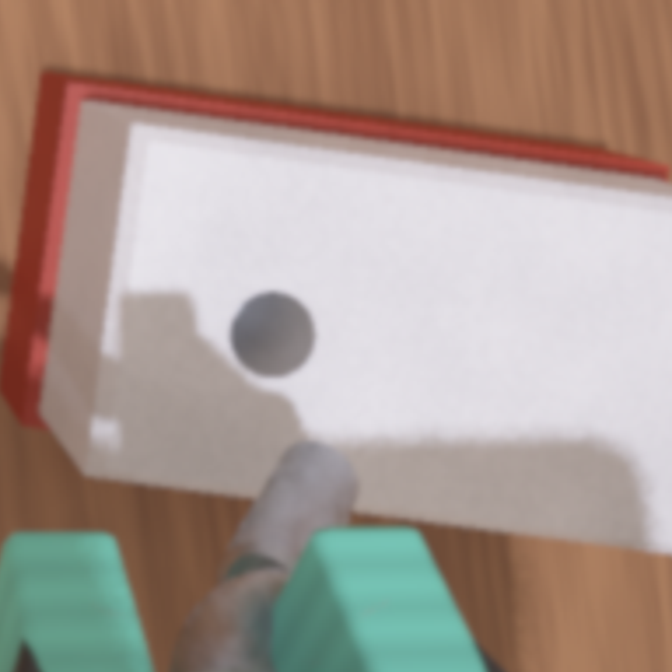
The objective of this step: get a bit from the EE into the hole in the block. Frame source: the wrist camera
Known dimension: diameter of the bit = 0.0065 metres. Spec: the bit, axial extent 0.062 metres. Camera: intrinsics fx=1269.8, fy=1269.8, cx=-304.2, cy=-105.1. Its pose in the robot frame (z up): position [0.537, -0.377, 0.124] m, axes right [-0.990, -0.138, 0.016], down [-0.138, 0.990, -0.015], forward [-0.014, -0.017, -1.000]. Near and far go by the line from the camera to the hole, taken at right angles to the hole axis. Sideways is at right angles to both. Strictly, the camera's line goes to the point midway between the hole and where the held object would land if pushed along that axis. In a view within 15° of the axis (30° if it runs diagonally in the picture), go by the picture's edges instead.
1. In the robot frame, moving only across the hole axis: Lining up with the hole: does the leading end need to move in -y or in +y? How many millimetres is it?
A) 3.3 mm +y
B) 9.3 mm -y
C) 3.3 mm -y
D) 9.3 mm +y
B
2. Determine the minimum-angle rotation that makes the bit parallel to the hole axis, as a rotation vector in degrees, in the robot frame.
[1, -35, 0]
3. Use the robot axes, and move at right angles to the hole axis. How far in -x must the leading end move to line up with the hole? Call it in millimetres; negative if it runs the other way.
-0.5
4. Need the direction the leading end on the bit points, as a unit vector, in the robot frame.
[-0.57, -0.01, -0.82]
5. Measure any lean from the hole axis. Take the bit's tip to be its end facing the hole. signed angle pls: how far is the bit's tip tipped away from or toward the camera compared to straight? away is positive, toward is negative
+30°
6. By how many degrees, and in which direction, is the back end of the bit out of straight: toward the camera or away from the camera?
30°, toward the camera
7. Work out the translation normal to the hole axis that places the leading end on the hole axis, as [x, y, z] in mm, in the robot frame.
[0.5, -9.3, 0.0]
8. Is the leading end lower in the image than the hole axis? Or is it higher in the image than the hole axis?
lower
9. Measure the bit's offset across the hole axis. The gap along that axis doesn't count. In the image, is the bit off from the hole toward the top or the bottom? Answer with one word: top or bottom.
bottom
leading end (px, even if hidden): (319, 476)
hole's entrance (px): (272, 334)
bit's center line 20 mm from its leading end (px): (281, 554)
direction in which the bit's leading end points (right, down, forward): [0.55, 0.08, 0.83]
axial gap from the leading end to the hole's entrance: 10.3 mm
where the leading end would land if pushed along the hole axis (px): (265, 429)
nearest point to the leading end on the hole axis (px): (326, 372)
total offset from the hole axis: 9.3 mm
